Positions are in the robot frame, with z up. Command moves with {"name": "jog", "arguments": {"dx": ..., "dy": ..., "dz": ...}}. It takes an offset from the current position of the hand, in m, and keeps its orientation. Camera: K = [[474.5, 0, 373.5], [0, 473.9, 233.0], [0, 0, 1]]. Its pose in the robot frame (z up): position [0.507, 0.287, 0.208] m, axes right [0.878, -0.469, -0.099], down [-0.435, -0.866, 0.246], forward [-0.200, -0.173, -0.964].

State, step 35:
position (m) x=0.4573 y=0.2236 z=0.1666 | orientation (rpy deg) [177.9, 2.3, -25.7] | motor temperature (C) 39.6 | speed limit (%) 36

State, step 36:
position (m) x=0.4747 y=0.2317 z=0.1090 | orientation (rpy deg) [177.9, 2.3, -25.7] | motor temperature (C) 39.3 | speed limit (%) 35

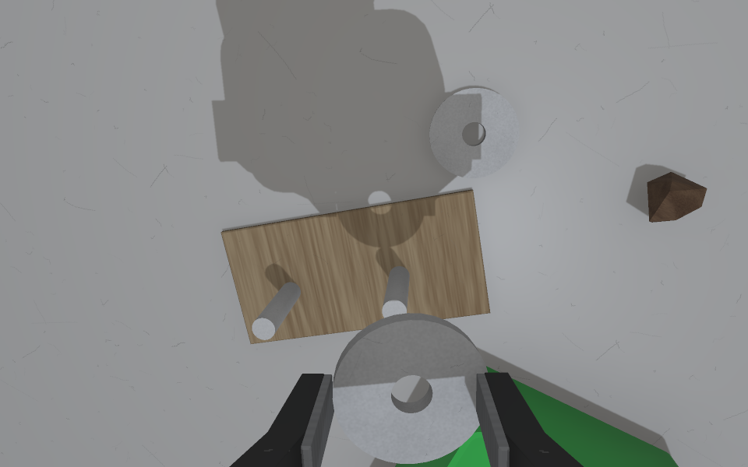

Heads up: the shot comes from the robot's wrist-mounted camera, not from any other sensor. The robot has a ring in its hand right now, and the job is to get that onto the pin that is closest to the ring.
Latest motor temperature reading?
39.3 C
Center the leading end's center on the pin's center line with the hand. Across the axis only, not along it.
{"name": "jog", "arguments": {"dx": -0.0102, "dy": -0.0041, "dz": 0.0000}}
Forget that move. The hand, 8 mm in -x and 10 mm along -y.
{"name": "jog", "arguments": {"dx": -0.0080, "dy": -0.0100, "dz": 0.0000}}
